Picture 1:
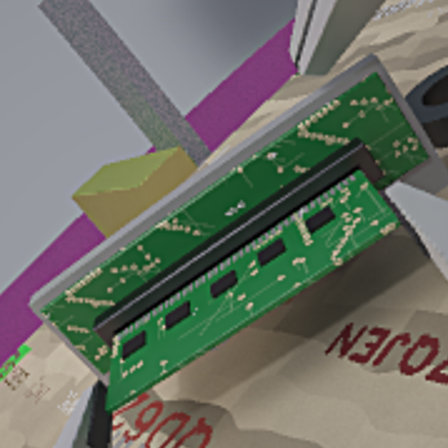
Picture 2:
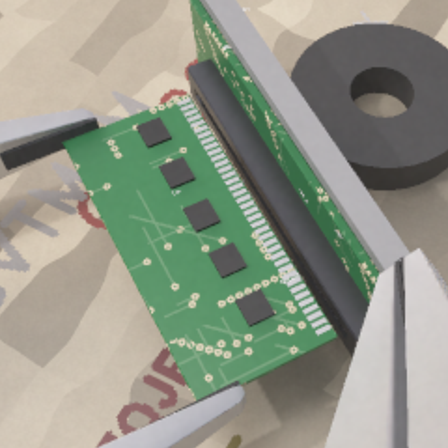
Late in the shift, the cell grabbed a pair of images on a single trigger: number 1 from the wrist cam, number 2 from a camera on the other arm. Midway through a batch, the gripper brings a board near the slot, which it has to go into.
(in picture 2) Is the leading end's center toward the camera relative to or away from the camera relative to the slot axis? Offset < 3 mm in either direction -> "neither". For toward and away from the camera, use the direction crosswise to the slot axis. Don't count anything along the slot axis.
neither
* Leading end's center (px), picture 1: (234, 257)
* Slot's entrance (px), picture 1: (234, 255)
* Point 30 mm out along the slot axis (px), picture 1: (244, 309)
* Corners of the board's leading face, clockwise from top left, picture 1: (119, 332), (353, 173), (356, 178), (123, 336)
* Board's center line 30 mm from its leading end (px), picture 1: (244, 313)
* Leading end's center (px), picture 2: (257, 207)
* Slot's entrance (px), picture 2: (264, 205)
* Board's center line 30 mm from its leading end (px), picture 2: (143, 257)
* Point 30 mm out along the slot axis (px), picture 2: (150, 254)
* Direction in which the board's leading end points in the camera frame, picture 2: [0.87, -0.42, 0.27]
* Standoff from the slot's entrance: 1.9 mm
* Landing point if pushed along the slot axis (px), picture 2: (264, 204)
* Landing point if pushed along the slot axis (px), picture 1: (233, 255)
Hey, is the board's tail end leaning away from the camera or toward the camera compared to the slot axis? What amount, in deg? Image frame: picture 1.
0°
